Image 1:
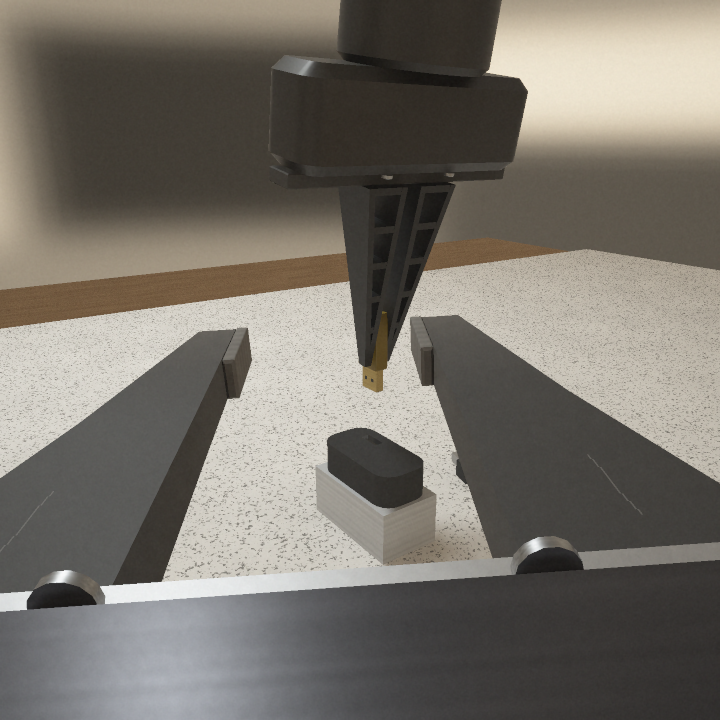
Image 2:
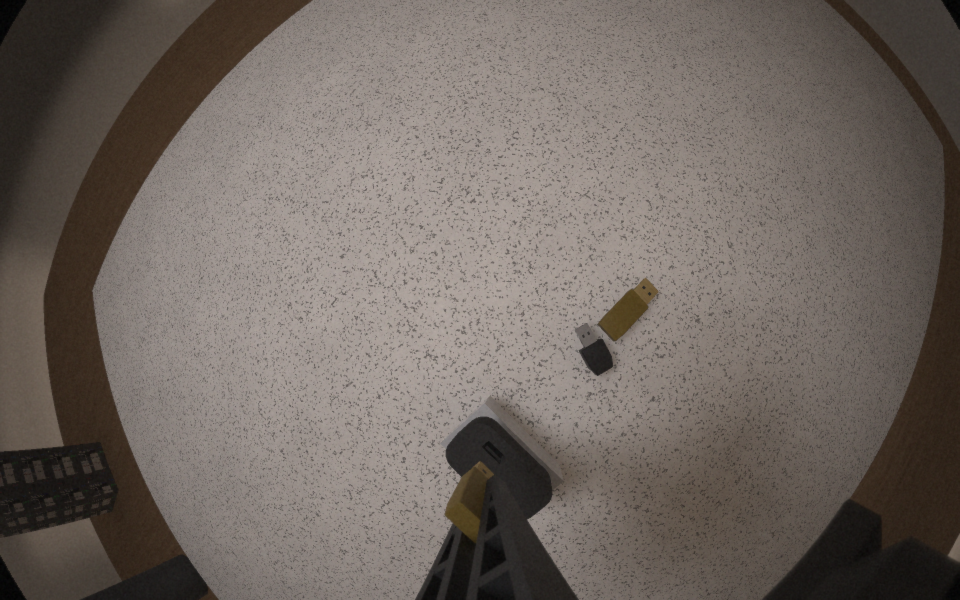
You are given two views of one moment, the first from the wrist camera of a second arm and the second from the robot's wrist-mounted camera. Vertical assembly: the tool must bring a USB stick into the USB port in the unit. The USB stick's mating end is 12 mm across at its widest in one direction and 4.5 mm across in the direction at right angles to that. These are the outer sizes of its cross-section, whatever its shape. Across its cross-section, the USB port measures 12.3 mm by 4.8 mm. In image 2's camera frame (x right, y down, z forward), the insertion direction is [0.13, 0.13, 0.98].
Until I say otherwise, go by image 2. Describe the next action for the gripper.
It's lined up and straight, so guide it straight in.
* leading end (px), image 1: [372, 388]
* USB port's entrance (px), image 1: [372, 439]
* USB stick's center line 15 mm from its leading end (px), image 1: [372, 360]
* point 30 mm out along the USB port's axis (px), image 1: [372, 387]
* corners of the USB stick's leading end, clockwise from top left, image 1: [362, 385], [369, 384], [383, 390], [376, 392]
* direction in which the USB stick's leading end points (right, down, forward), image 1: [0.00, 0.94, 0.33]
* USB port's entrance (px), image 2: [494, 452]
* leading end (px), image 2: [486, 474]
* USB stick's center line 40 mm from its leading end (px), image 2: [470, 522]
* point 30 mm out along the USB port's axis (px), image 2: [486, 475]
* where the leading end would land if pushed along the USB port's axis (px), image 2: [494, 452]
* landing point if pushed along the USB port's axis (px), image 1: [372, 439]
